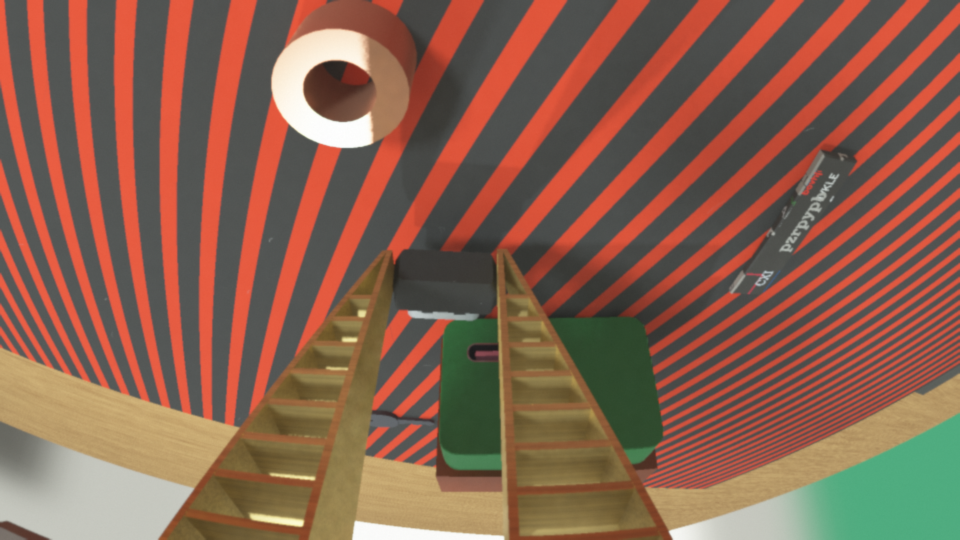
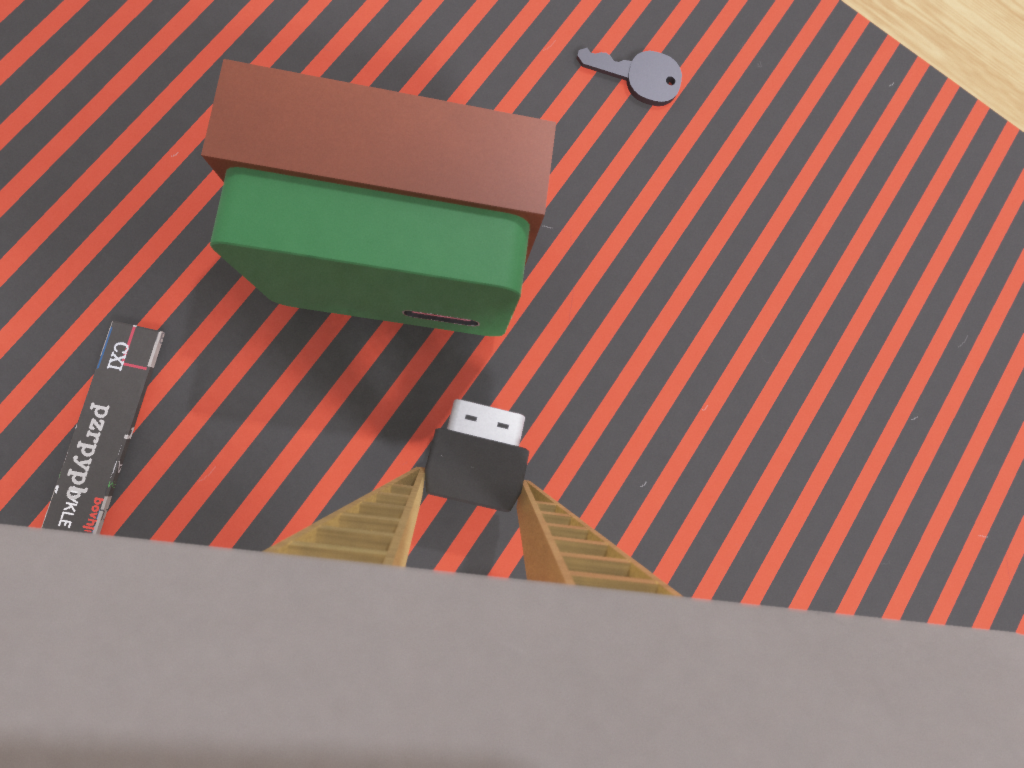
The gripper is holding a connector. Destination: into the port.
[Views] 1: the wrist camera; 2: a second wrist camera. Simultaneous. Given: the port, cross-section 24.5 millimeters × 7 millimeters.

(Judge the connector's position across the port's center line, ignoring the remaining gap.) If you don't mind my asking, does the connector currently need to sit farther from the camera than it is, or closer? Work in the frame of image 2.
closer

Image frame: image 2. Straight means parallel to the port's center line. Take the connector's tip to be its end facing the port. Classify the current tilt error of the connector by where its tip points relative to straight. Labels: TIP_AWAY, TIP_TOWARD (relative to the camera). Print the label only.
TIP_AWAY

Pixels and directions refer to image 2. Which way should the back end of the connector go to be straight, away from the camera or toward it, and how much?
Away from the camera, 8.9 degrees.

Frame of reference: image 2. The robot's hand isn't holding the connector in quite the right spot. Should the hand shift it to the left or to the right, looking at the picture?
It should shift it to the left.

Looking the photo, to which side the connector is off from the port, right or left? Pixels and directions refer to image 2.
Right

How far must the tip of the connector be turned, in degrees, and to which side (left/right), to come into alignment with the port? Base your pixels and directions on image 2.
6.0 degrees, left

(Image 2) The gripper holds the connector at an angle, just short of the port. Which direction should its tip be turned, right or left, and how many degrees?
Left, 6.0 degrees
